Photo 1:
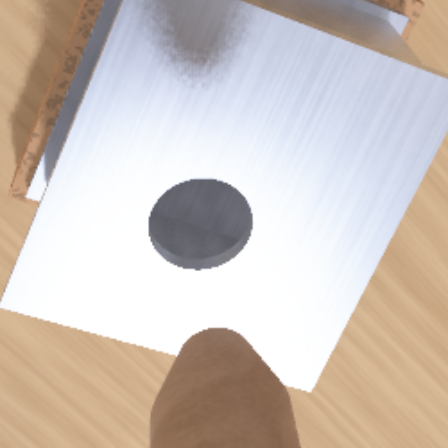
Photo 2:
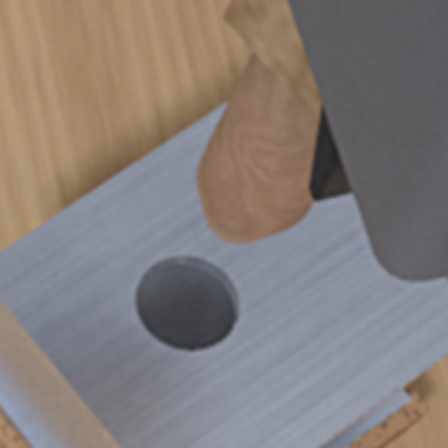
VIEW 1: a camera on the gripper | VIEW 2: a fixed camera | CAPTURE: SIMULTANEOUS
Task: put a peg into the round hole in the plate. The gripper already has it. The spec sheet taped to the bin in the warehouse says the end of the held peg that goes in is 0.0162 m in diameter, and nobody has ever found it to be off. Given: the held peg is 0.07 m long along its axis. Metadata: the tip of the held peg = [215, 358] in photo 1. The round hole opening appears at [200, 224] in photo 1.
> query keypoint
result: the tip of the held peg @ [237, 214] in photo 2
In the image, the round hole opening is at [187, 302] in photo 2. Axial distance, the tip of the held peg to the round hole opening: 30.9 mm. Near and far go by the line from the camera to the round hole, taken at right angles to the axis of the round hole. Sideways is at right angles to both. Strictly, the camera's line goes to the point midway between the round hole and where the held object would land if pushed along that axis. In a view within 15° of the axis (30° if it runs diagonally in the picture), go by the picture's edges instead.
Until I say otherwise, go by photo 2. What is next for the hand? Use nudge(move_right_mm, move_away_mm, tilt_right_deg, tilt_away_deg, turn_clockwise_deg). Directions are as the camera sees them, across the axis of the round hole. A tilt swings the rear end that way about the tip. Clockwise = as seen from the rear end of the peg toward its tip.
nudge(0.1, -0.1, 0, 0, 0)
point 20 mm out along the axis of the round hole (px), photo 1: [209, 304]
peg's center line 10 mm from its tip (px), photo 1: [221, 419]
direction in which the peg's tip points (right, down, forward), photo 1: [-0.13, -0.31, 0.94]
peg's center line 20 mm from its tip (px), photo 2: [276, 145]
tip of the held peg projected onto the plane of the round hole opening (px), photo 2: [187, 302]
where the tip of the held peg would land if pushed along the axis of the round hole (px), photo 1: [200, 224]
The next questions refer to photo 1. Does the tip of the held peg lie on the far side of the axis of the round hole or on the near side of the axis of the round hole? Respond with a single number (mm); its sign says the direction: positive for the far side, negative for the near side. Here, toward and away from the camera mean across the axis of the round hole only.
-0.1
